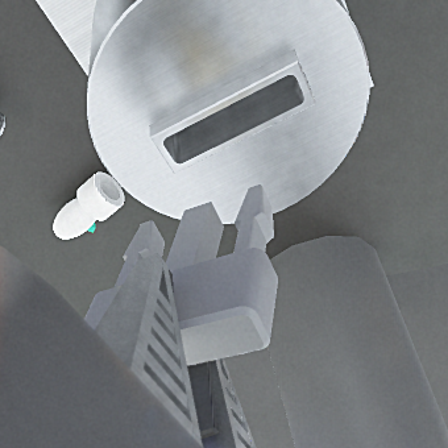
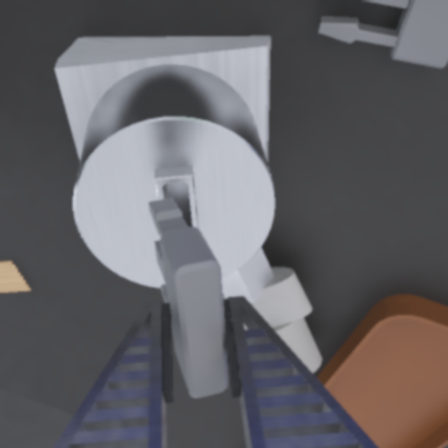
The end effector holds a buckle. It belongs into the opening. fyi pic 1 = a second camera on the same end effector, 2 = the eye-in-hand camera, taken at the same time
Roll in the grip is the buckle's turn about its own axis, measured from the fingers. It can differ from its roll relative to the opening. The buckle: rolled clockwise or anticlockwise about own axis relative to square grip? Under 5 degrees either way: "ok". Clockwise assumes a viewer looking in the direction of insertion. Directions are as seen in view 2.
ok
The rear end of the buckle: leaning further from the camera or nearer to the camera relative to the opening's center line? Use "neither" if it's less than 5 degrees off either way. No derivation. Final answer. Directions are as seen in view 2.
nearer
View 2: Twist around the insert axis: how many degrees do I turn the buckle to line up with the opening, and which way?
2°, counterclockwise
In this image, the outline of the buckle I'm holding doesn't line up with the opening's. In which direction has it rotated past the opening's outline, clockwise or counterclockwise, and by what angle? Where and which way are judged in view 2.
Clockwise, 2°.
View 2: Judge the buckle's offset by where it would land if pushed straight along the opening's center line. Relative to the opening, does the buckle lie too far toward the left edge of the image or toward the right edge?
It lies too far toward the left edge.
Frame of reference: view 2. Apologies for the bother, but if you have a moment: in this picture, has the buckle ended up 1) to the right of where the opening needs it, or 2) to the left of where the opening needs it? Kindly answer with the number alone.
2
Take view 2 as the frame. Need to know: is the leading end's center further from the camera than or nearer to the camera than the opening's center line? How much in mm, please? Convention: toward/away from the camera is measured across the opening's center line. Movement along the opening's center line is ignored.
nearer, 11.4 mm
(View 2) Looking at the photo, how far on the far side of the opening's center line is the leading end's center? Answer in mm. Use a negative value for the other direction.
-11.4
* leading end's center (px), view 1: [204, 217]
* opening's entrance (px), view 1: [232, 121]
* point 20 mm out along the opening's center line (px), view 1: [242, 169]
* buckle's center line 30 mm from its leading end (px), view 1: [178, 301]
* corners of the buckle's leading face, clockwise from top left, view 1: [139, 223], [261, 183], [273, 210], [153, 247]
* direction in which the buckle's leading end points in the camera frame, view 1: [0.19, -0.65, 0.73]
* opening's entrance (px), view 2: [180, 227]
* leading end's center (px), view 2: [166, 248]
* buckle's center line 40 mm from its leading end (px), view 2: [200, 327]
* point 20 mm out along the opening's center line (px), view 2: [182, 266]
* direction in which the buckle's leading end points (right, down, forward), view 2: [-0.25, -0.57, 0.78]
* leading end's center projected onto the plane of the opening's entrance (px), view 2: [165, 199]
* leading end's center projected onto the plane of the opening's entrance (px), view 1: [196, 154]
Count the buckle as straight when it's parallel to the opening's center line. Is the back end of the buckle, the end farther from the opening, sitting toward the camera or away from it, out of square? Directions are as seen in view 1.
Toward the camera
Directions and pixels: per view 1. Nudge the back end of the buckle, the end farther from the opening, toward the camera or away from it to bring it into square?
Away from it
